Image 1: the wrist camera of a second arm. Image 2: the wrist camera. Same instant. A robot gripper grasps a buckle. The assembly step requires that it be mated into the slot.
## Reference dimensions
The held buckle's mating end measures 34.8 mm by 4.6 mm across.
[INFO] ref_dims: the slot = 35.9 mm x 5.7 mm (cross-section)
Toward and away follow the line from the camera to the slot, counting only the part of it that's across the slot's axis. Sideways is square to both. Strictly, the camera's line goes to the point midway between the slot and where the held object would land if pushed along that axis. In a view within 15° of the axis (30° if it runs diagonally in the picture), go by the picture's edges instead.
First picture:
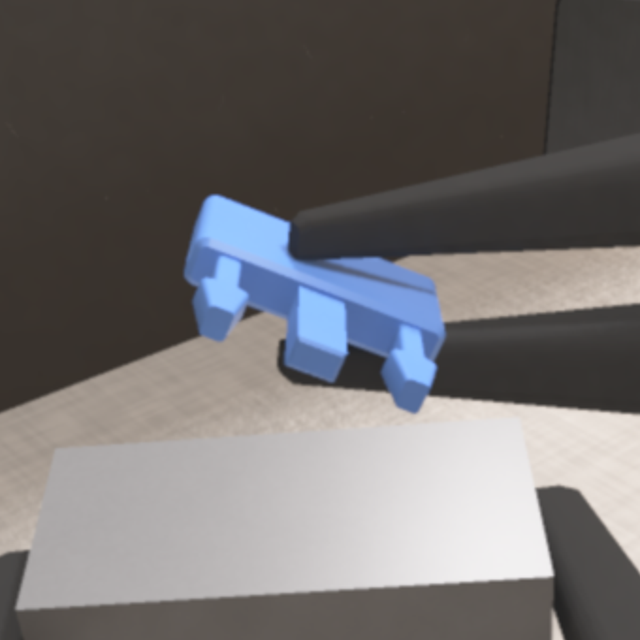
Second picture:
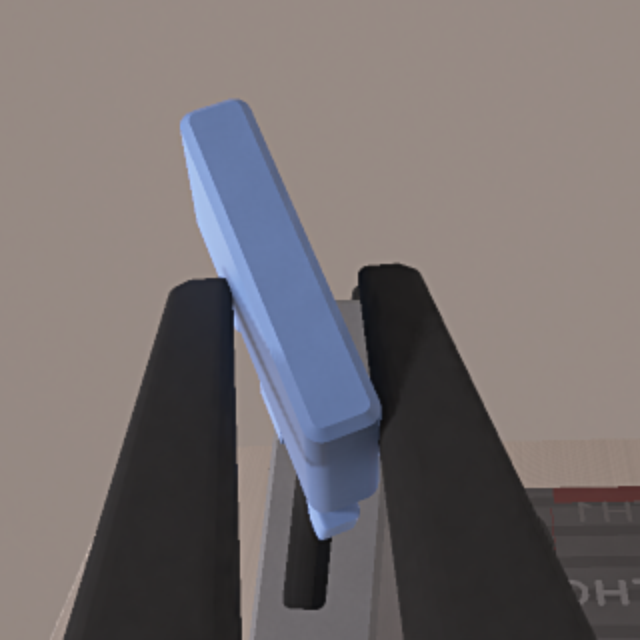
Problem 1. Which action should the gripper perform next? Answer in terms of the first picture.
Swing the buckle's rear end 9° nearer to the camera, pivoting on its leading end. Twist it 27° clockwise, as seen from its rear end. Move the buckle 2.5 mm to the left and 1.5 mm nearer to the camera. Then slide it straight in.
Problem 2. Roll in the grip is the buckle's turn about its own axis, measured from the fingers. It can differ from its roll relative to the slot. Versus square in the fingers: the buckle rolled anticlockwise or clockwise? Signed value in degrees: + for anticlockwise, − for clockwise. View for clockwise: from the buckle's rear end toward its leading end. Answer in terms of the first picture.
17
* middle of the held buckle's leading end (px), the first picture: (315, 360)
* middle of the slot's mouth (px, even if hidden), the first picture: (295, 475)
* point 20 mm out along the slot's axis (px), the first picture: (296, 379)
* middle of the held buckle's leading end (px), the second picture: (289, 413)
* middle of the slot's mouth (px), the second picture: (316, 474)
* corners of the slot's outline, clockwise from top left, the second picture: (309, 352), (349, 352), (325, 610), (281, 608)
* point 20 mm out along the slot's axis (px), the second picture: (288, 416)
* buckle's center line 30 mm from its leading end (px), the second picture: (278, 298)
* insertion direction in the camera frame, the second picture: [0.16, 0.55, 0.82]
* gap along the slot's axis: 26.6 mm
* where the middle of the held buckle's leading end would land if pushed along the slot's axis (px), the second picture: (327, 492)
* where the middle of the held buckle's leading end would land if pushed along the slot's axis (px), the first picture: (317, 486)
